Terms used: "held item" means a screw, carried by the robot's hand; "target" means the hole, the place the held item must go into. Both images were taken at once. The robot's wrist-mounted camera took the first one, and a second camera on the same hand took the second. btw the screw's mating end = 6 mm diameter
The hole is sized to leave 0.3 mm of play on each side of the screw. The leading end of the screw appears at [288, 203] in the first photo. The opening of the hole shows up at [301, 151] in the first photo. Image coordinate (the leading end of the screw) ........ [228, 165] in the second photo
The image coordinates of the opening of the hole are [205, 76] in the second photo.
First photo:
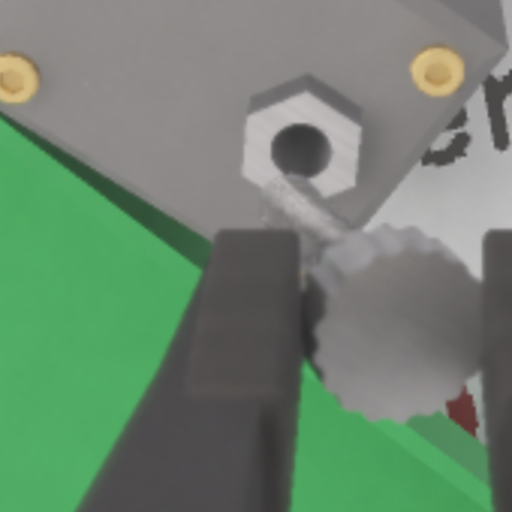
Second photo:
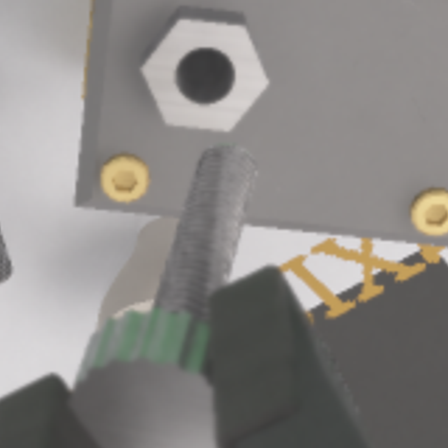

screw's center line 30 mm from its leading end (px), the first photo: [389, 319]
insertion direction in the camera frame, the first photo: [0.00, -0.43, 0.90]
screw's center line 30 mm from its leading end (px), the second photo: [163, 388]
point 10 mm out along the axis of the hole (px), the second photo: [207, 108]
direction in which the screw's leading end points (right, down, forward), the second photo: [0.21, -0.66, 0.72]
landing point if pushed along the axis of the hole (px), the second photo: [222, 100]
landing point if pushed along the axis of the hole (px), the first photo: [298, 122]
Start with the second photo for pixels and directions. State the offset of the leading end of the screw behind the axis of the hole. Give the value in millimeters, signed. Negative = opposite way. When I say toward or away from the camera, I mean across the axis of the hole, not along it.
3
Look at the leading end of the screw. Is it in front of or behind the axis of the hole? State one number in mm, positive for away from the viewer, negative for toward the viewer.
3
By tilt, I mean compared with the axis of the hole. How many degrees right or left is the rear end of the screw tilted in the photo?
13° left.
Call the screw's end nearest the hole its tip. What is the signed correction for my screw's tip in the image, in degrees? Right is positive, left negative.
-13°
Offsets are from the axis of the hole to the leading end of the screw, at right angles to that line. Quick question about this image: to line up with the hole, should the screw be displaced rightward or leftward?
It should be displaced leftward.
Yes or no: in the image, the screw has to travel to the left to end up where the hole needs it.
Yes
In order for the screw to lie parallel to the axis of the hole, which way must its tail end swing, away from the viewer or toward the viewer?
toward
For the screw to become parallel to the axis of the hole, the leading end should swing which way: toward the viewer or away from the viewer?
away
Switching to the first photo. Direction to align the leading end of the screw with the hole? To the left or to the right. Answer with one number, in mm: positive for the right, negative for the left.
1
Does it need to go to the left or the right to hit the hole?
right
